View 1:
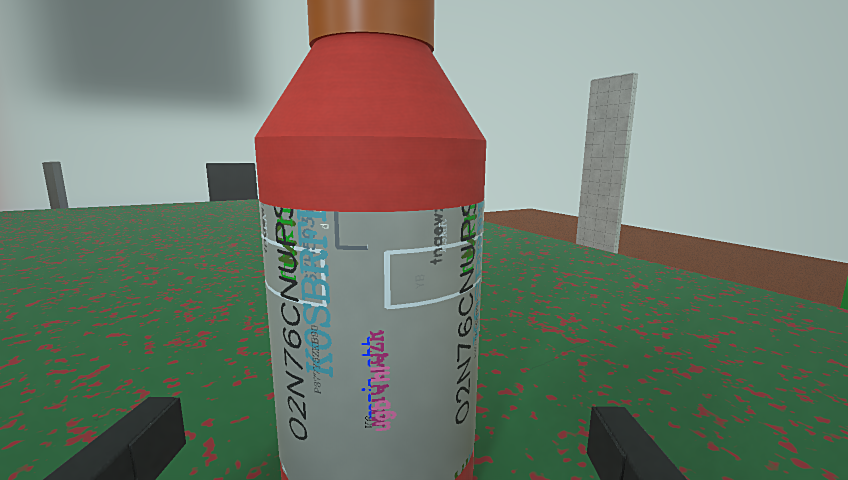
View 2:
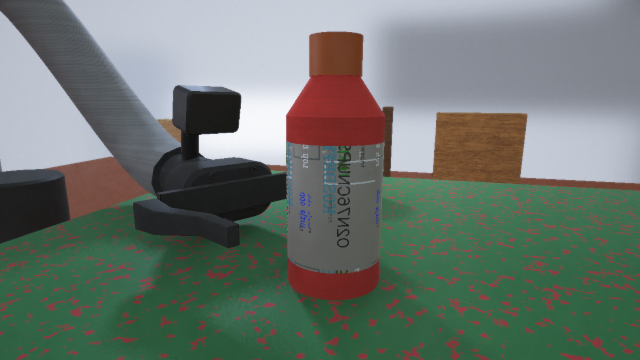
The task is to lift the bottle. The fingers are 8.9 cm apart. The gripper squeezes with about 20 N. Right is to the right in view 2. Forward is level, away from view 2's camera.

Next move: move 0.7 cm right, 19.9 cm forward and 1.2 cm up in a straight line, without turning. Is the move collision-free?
No
